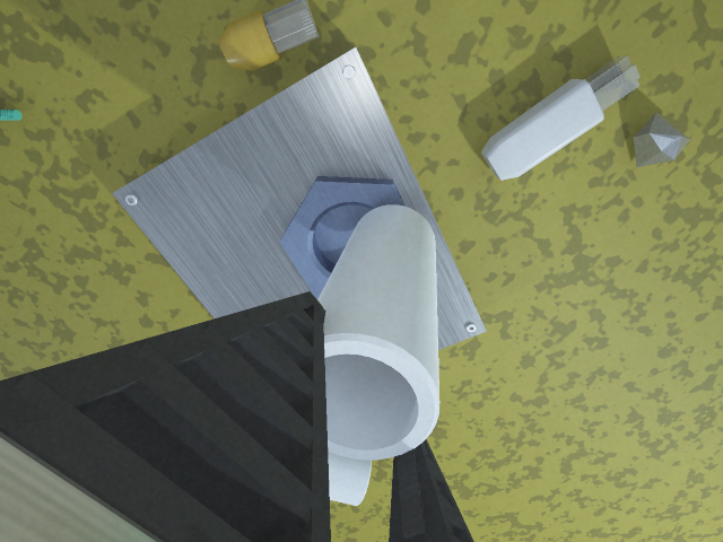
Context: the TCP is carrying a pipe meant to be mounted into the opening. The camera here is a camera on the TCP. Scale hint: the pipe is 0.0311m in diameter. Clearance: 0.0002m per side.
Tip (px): [393, 245]
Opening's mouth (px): [352, 245]
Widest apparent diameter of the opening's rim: 81 px
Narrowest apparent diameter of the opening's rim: 74 px
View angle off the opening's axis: 23°
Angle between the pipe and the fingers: 9°
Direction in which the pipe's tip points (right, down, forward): [0.16, -0.42, 0.89]
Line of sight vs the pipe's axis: 22°
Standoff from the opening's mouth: 4.9 mm
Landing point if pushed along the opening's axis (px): [392, 240]
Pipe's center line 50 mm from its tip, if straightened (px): [404, 320]

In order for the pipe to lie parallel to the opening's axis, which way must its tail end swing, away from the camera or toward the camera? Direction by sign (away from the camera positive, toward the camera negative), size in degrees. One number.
2

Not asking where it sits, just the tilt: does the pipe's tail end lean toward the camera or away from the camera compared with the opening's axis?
Toward

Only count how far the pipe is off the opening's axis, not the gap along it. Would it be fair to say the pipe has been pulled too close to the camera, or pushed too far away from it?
pulled
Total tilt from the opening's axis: 8°
